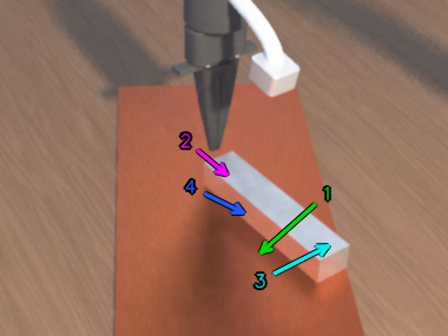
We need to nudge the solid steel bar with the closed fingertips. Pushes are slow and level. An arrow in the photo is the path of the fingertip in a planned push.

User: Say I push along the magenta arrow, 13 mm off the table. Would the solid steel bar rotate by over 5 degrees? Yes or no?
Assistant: No
